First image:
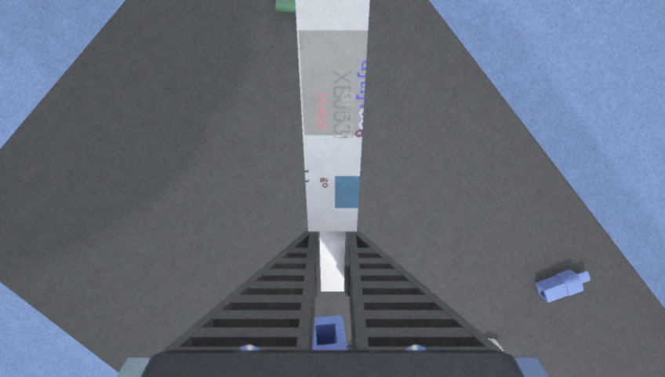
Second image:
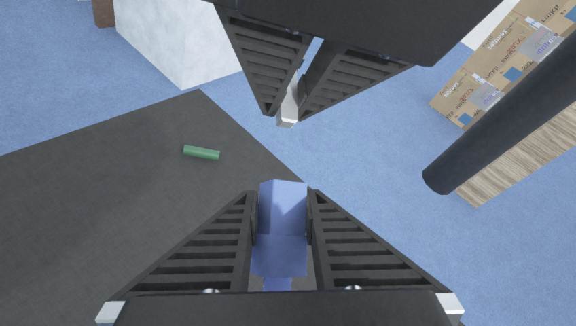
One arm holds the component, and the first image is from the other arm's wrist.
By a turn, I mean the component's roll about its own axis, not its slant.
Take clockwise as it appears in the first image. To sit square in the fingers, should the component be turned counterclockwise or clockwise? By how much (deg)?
Clockwise, 24.8°
